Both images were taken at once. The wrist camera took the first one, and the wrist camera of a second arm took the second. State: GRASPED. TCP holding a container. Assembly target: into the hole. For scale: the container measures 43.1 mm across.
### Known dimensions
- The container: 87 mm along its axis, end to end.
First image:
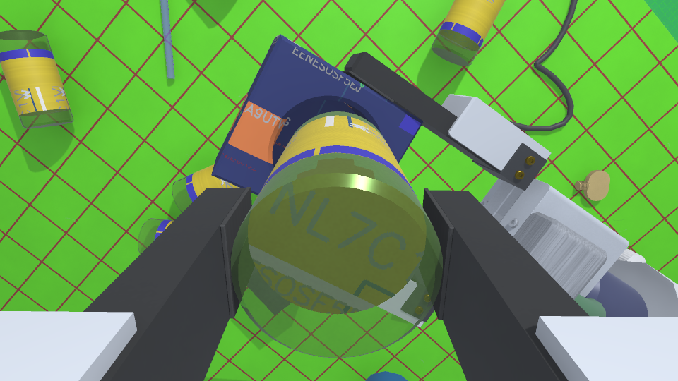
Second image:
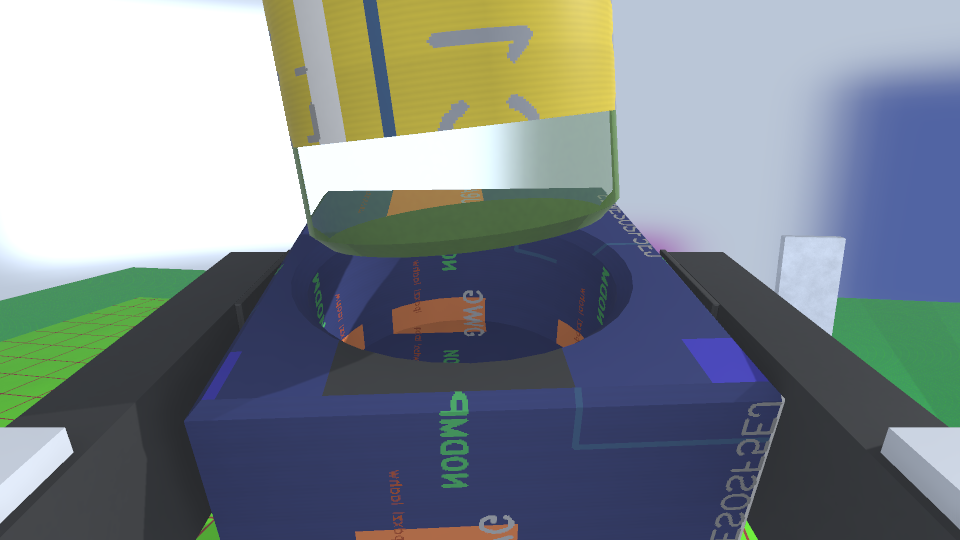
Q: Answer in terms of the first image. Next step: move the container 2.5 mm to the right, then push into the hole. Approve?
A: Not yet. That move goes the wrong way. Tilt the container's back end 13° to the right, pivoting on its leading end. Move the container 2.5 mm to the left. Then guide it straight in.

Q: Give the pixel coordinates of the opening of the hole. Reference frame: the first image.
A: [327, 156]

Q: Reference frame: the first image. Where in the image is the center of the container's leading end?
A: [337, 163]

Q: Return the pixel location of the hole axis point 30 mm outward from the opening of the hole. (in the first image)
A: [344, 176]

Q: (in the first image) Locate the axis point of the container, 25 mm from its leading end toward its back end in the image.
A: [337, 182]

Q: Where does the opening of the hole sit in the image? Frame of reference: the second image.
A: [463, 265]

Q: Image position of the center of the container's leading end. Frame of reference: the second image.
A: [465, 221]

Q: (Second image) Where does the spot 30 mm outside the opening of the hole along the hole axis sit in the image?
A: [461, 57]

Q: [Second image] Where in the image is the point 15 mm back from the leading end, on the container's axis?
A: [452, 113]

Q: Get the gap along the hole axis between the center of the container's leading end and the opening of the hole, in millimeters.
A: 8.2

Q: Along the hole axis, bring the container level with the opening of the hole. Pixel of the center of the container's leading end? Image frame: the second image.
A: [465, 272]

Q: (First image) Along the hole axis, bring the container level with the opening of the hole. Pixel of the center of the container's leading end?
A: [333, 158]
